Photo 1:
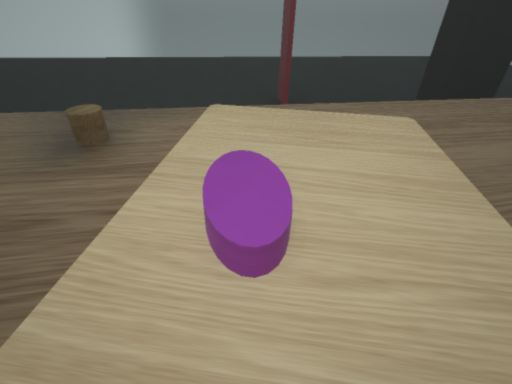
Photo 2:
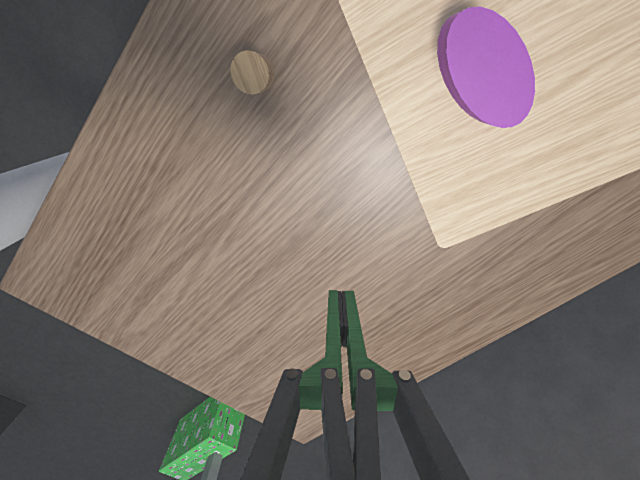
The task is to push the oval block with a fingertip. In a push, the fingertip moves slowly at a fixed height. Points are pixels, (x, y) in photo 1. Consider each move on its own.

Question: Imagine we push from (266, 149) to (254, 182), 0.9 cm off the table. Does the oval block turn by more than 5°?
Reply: No.

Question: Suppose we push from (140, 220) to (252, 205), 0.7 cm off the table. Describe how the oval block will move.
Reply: It slides along with almost no turn.

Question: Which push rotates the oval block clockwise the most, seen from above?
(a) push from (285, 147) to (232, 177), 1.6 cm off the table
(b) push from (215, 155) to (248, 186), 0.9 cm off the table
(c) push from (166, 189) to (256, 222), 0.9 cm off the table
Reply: (b)

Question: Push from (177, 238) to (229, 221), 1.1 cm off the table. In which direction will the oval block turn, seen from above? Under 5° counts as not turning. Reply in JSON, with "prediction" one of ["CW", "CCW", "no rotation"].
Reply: {"prediction": "CCW"}

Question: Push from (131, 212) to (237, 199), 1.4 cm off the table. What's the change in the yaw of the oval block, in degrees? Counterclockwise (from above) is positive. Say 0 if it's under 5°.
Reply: 0

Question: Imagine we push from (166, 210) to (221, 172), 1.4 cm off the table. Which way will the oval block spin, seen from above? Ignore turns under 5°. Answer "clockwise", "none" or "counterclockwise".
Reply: clockwise

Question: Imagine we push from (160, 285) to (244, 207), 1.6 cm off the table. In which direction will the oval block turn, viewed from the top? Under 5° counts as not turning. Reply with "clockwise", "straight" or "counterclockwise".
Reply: counterclockwise

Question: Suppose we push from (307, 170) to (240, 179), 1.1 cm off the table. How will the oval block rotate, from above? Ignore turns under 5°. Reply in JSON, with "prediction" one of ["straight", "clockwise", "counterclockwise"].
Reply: {"prediction": "counterclockwise"}

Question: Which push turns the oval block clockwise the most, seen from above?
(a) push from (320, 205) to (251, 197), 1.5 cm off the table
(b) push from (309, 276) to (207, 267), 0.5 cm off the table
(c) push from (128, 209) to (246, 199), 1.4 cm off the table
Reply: (b)
